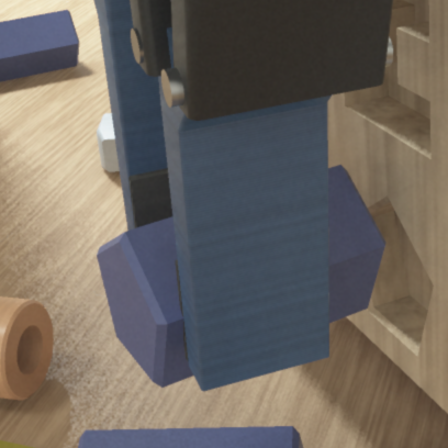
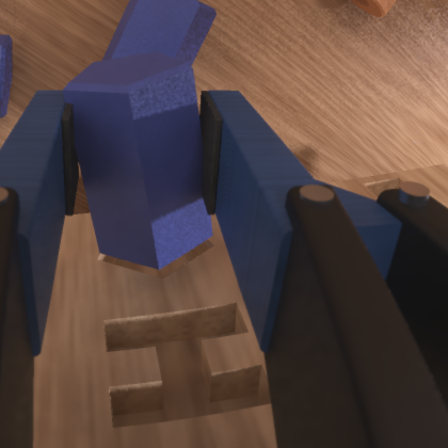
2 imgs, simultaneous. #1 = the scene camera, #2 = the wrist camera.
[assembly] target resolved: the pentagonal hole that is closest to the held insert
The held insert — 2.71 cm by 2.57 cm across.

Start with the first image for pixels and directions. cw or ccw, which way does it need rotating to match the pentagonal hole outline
ccw

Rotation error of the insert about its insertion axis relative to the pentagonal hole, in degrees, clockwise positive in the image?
+4
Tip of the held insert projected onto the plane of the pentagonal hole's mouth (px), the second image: [157, 267]

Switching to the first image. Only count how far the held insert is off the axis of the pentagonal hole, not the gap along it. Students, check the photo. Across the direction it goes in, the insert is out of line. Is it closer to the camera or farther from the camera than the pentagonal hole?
Closer

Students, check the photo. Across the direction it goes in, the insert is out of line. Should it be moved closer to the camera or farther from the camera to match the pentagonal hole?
Farther
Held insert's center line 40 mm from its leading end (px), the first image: [145, 301]

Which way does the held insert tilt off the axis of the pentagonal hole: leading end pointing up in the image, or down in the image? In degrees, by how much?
Up, 3°

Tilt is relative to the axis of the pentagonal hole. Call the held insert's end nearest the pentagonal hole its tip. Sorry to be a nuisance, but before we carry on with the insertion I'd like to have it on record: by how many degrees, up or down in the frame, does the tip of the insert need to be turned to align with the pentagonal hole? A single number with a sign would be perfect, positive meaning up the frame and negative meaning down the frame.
-3°
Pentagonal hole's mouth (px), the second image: [154, 242]
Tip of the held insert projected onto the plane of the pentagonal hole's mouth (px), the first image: [390, 219]

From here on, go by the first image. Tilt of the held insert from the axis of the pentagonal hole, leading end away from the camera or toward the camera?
Away

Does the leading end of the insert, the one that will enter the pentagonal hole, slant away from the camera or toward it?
away
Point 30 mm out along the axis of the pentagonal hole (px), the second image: [147, 140]
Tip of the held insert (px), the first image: [347, 232]
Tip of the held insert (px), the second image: [155, 238]
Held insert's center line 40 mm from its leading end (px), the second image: [128, 82]
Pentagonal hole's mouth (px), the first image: [389, 273]
